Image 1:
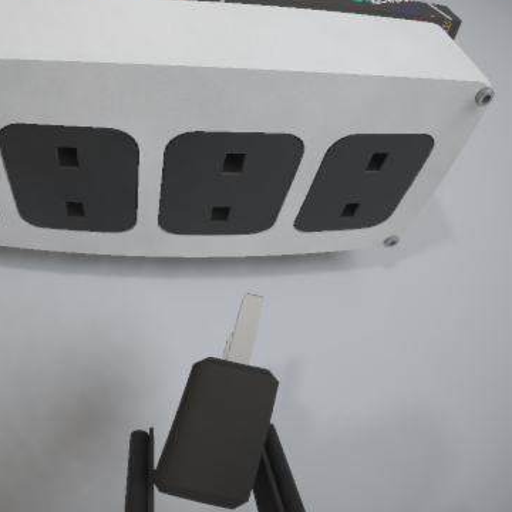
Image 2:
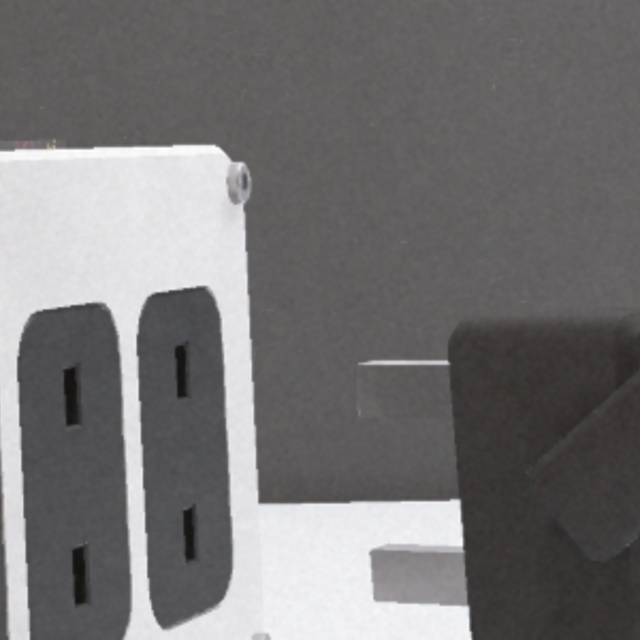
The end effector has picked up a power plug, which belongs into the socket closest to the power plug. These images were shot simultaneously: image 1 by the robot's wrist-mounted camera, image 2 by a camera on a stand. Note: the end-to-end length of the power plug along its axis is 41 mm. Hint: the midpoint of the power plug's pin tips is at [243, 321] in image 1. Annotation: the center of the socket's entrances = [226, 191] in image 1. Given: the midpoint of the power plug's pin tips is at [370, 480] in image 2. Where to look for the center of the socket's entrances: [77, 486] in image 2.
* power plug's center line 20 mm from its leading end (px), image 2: [513, 484]
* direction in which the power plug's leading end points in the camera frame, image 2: [-0.80, 0.06, 0.59]
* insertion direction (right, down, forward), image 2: [-0.95, 0.06, 0.30]
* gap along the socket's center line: 37.5 mm
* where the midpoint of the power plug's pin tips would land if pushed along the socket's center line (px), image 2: [77, 486]
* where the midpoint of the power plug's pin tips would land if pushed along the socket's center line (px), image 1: [226, 191]

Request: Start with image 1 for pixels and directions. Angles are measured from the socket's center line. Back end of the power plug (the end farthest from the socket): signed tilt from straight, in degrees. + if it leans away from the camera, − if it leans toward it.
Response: -5°

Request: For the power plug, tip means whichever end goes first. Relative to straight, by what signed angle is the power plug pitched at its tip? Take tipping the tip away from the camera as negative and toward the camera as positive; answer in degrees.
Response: -5°

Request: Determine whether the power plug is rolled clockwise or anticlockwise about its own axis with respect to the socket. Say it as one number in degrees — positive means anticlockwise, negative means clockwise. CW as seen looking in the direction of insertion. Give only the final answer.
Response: 3

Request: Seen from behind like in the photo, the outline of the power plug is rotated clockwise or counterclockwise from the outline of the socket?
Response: counterclockwise

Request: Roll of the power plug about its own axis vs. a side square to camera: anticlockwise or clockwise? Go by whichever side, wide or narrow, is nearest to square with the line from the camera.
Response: clockwise

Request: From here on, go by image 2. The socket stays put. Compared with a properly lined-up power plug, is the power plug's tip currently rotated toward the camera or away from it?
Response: The tip is rotated 19° away from the camera.

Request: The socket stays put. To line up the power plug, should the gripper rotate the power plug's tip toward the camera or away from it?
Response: Rotate the tip 19° toward the camera.
